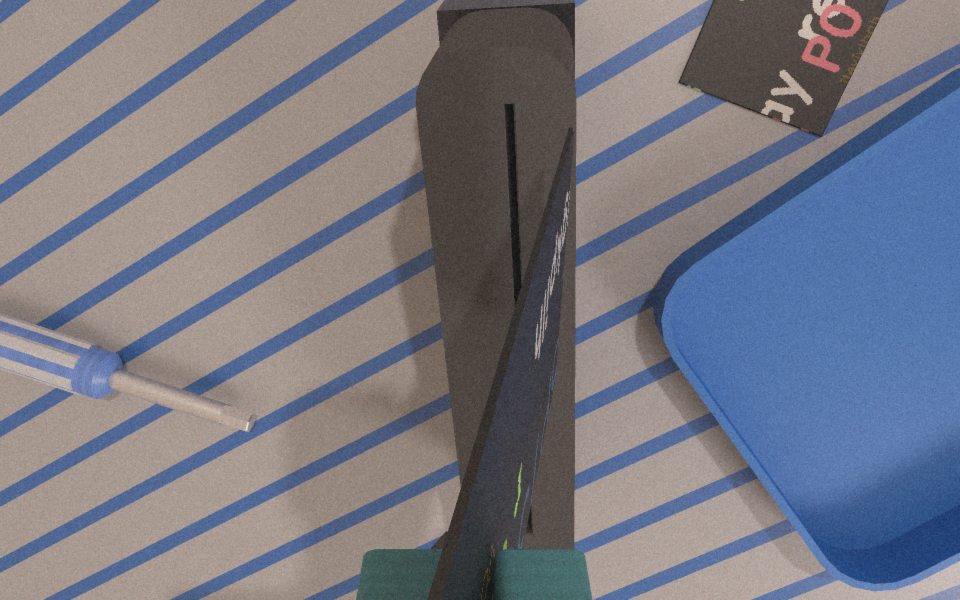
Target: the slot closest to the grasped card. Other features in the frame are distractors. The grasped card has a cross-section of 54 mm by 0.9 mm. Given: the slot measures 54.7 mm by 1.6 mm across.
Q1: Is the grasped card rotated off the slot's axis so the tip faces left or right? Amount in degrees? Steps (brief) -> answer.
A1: Tip at x=561, y=266
50 mm back along its center line: x=515, y=471
If it were straight, that would be at x=562, y=464
The difference has a component of 46.7 px left
At about 7.9 px/mm, that's 46.7 / 7.9 = 5.9 mm
Its tail end leans asin(5.9 / 50) = 7° that way, so its tip points right
=> right, 7°
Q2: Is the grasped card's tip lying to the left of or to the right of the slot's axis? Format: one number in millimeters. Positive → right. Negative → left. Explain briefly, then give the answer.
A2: Tip at x=561, y=266, slot at x=515, y=238
Gap along the axis ≈ 12.8 mm
Pushed straight in, it lands at x=561, y=234
Its miss has a component of 46.2 px right
Scale that way ≈ 4.99 px/mm
Offset = 46.2 / 4.99 = 9.3 mm
=> 9.3
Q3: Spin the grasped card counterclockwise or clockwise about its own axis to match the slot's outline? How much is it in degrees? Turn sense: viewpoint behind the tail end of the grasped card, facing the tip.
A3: counterclockwise, 4°
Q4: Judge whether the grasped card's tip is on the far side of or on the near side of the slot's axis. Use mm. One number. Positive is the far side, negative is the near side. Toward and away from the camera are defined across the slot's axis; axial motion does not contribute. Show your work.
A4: Tip at x=561, y=266, slot at x=515, y=238
Gap along the axis ≈ 12.8 mm
Pushed straight in, it lands at x=561, y=234
Its miss has a component of 5.8 px to the near side
Scale that way ≈ 4.44 px/mm
Offset = 5.8 / 4.44 = 1.3 mm
=> -1.3
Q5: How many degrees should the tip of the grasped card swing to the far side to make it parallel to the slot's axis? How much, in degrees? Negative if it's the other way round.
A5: 2
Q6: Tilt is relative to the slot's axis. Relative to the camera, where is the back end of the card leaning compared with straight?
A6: Away from the camera
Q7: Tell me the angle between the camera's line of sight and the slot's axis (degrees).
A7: 28°
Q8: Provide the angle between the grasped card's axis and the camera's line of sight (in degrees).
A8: 33°
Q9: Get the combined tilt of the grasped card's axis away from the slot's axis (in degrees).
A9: 7°
